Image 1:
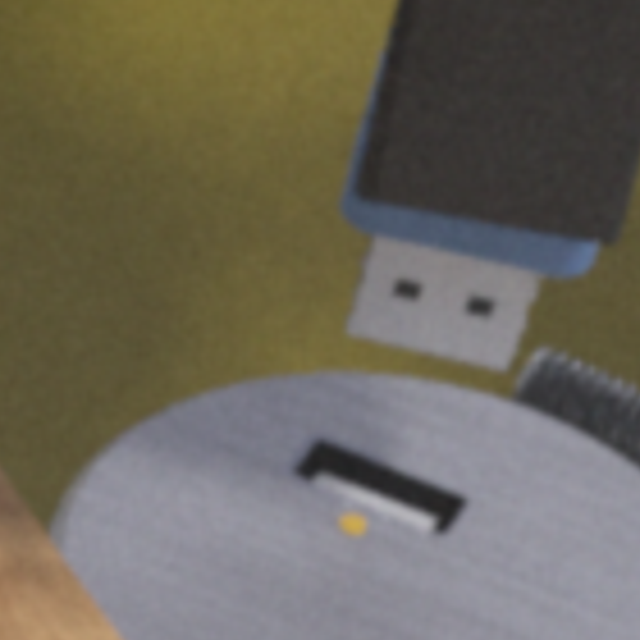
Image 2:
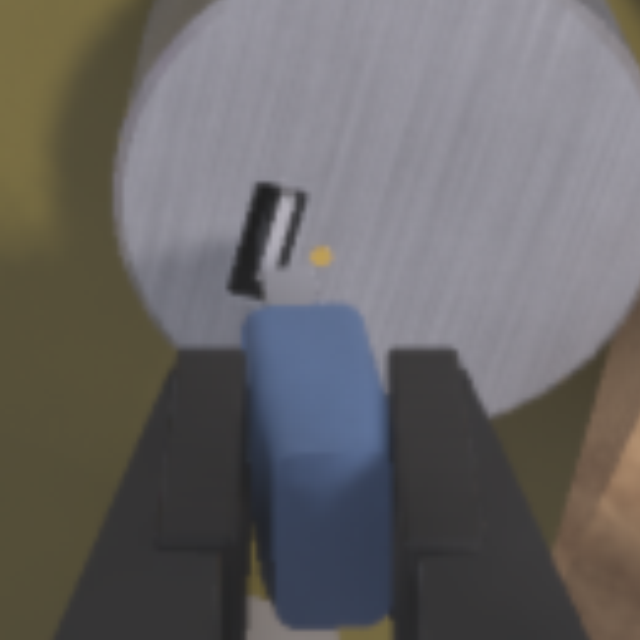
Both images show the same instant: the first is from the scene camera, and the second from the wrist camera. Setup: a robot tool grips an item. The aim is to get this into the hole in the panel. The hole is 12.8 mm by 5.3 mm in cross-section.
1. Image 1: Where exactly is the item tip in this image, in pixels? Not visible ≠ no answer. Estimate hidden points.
(429, 333)

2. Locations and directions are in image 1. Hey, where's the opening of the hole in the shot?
(380, 486)

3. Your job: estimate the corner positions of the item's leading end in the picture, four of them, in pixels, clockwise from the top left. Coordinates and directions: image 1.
(353, 293), (515, 331), (507, 373), (343, 335)

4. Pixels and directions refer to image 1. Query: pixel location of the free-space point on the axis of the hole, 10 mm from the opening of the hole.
(408, 384)

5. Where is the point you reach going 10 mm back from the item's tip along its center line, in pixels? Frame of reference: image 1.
(462, 232)

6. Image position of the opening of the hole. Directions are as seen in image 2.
(266, 242)

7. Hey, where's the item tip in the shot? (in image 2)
(288, 327)

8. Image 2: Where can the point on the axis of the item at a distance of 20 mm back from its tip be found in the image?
(314, 452)

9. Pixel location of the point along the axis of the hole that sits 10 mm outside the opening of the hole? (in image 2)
(265, 293)

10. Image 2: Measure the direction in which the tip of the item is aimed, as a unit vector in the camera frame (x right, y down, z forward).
[0.00, -0.41, 0.91]

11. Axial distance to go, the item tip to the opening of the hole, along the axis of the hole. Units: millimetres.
17 mm

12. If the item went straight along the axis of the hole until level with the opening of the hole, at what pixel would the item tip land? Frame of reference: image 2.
(289, 239)

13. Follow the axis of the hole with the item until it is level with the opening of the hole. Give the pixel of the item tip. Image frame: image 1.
(382, 506)

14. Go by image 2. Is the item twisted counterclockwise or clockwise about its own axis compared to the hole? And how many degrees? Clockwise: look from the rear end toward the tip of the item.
15° counterclockwise

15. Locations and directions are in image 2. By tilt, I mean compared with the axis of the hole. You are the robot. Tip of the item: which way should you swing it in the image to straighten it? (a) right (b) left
a

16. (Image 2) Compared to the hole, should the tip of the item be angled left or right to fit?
Right.

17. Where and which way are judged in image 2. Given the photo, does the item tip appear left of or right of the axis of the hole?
Right

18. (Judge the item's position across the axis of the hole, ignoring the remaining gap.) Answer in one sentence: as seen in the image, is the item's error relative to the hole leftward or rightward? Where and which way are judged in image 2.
Its error is rightward.

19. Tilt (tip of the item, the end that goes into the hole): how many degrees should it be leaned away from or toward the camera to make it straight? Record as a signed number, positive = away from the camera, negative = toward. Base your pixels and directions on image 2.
-2°

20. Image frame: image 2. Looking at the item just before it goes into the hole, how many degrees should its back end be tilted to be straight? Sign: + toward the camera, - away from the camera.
-2°

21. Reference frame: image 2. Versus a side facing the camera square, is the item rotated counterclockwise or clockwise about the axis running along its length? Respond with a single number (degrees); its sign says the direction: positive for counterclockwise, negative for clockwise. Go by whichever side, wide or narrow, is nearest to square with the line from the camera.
-9
